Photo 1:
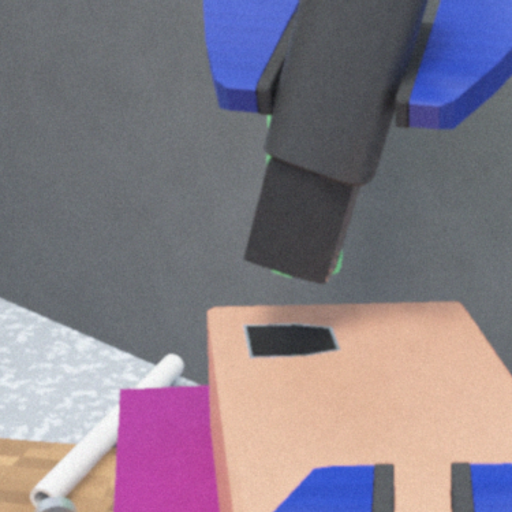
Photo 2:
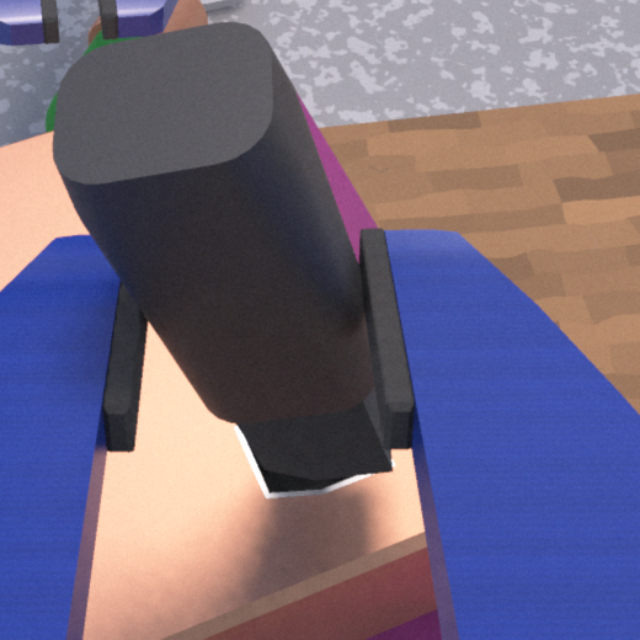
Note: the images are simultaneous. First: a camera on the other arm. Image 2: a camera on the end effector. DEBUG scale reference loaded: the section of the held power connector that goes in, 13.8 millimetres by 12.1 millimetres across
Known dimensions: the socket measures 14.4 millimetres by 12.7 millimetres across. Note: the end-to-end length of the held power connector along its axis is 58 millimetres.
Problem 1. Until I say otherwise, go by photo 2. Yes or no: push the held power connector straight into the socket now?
No. Swing the held power connector's rear end 13° right and 4° away from the camera, pivoting on its tip. Roll it 22° counterclockwise, as seen from its rear end. Shift the held power connector 1.7 mm left and 4.4 mm away from the camera. Then slide it straight in.
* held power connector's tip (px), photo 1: [291, 264]
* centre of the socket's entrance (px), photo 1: [291, 339]
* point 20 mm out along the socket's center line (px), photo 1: [293, 227]
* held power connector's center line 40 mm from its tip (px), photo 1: [357, 25]
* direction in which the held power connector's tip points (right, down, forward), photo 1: [-0.30, 0.85, 0.44]
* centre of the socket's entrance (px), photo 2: [310, 439]
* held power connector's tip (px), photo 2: [325, 426]
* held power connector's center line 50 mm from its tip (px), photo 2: [193, 164]
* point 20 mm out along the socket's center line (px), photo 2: [313, 352]
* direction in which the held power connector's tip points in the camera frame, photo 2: [0.27, 0.57, 0.77]
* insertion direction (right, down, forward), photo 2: [0.04, 0.63, 0.77]
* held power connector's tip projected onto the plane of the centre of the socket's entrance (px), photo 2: [323, 474]
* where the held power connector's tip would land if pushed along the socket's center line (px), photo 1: [290, 328]
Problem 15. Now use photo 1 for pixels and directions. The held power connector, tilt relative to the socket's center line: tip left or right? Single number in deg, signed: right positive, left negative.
-14
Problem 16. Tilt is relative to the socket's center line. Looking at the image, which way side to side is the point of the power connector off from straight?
Left
